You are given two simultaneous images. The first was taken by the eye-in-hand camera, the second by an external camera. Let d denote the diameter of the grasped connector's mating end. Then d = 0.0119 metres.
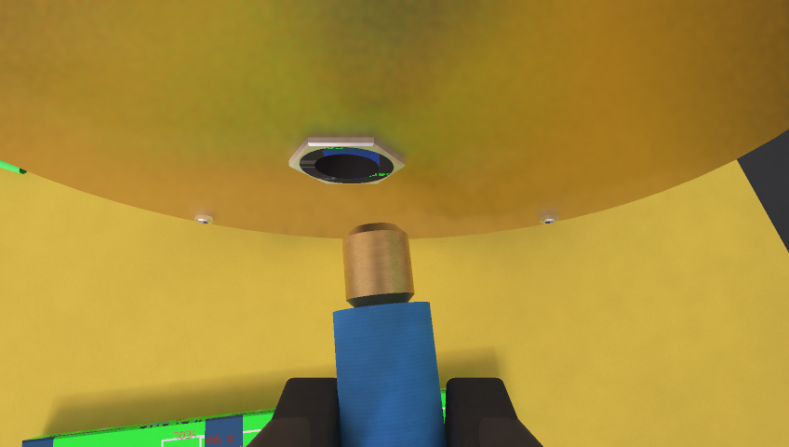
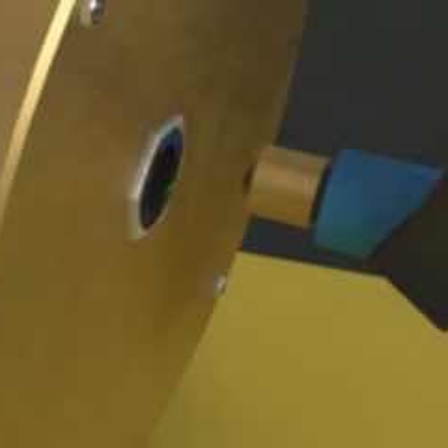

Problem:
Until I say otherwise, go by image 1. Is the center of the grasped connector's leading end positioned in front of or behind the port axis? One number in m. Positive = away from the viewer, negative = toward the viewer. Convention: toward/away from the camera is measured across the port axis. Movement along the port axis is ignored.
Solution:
-0.0030
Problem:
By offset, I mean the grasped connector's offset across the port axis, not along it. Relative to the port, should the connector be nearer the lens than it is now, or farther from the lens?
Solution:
Farther
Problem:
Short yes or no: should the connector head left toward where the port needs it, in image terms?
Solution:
Yes
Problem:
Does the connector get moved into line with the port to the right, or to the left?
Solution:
left
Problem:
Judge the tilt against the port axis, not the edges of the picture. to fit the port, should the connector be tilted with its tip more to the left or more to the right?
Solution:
right
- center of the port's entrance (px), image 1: (347, 167)
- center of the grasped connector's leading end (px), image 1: (374, 229)
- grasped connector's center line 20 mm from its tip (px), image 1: (384, 344)
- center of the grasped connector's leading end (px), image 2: (247, 176)
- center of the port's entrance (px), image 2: (161, 178)
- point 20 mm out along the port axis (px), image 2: (273, 212)
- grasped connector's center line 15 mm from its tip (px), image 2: (336, 198)
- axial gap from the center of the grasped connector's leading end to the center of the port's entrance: 0.0130 m
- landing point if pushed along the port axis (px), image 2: (175, 155)
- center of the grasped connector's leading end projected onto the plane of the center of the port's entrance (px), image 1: (375, 161)
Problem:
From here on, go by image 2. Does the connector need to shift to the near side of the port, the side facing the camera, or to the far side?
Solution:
near
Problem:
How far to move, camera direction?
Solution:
4.1 mm toward the camera.
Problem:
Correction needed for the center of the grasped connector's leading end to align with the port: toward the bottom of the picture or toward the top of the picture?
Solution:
down
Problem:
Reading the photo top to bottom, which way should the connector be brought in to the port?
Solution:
Toward the bottom
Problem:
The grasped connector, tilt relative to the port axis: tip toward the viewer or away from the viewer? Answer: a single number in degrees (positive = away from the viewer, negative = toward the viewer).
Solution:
-5
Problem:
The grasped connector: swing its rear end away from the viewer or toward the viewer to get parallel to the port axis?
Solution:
toward
